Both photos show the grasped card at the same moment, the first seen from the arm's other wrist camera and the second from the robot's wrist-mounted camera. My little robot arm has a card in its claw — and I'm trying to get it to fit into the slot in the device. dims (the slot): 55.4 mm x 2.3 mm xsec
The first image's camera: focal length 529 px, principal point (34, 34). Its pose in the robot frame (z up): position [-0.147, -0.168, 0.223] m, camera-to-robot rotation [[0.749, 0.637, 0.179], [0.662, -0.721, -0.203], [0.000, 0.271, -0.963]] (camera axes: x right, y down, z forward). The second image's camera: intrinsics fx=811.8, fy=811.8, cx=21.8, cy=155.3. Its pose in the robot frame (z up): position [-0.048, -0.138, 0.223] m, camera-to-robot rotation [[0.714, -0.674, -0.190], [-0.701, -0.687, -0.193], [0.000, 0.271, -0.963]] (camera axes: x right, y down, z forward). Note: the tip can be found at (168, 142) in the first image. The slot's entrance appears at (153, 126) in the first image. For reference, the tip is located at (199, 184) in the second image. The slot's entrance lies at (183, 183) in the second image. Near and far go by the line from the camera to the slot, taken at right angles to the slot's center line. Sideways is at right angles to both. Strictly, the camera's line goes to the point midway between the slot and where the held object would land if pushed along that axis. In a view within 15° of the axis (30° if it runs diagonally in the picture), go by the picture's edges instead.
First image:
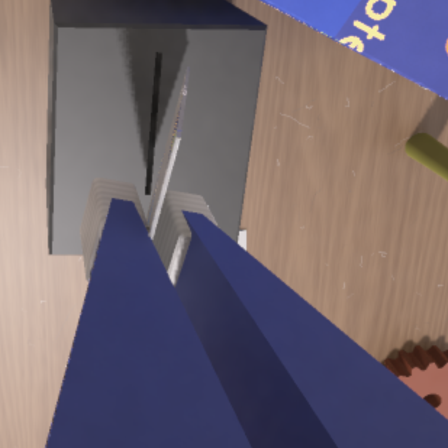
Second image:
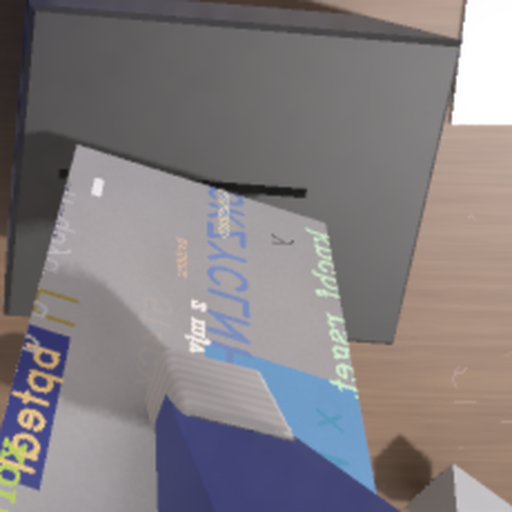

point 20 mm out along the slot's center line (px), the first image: (166, 153)
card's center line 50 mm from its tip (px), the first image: (156, 199)
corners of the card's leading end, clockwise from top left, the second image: (83, 146), (318, 220), (316, 223), (82, 149)
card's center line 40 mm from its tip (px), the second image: (196, 317)
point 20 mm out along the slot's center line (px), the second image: (202, 214)
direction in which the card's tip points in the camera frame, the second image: [0.20, -0.53, 0.83]
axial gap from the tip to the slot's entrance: 9.8 mm
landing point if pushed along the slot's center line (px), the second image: (190, 171)
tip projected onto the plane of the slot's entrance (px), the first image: (161, 129)
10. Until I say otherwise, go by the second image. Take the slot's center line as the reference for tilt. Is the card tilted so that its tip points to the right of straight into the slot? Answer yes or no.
yes
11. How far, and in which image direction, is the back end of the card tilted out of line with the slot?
11° to the left
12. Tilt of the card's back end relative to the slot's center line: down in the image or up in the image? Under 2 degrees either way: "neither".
down
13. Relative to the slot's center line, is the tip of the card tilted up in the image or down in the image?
up
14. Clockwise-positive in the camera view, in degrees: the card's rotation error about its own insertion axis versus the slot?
11°
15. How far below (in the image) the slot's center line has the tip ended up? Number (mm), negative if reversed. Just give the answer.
-2.9
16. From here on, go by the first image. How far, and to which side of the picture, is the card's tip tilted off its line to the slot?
11° to the right
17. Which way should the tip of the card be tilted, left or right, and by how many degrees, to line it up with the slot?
Left, 11 degrees
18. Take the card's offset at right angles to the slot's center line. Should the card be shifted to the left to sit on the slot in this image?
Yes
